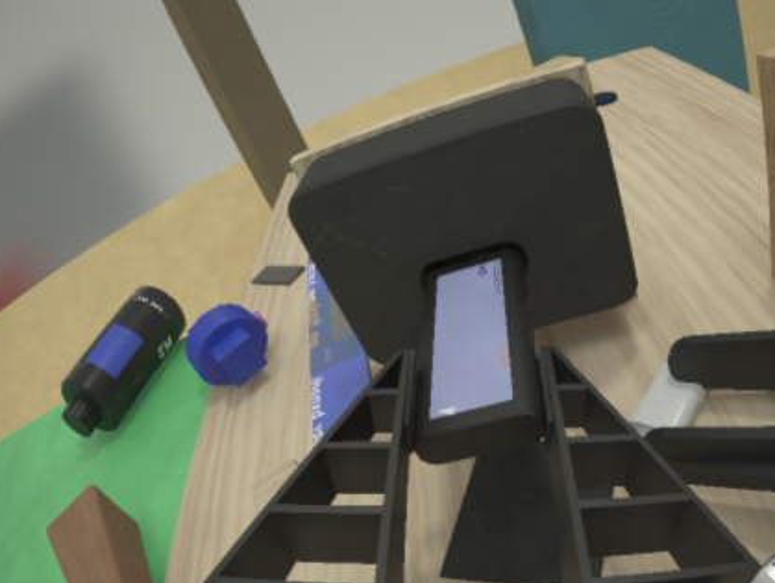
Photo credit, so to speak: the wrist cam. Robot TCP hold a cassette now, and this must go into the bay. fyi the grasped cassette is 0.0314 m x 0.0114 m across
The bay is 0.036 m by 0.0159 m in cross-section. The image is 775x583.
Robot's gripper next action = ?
It's lined up and straight, so guide it straight in.

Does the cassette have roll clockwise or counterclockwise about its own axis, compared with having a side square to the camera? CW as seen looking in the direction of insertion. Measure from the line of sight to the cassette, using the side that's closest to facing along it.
counterclockwise

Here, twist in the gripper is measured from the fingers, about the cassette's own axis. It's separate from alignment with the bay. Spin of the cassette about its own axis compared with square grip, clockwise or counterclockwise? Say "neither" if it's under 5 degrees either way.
counterclockwise

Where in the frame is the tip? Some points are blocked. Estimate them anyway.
[474, 273]

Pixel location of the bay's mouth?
[474, 271]

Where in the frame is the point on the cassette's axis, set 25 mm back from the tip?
[475, 321]

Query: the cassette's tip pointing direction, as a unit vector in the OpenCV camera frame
[-0.03, -0.67, 0.74]

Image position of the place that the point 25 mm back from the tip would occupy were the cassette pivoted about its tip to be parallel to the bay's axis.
[475, 321]

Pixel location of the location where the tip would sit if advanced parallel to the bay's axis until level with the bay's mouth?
[474, 269]
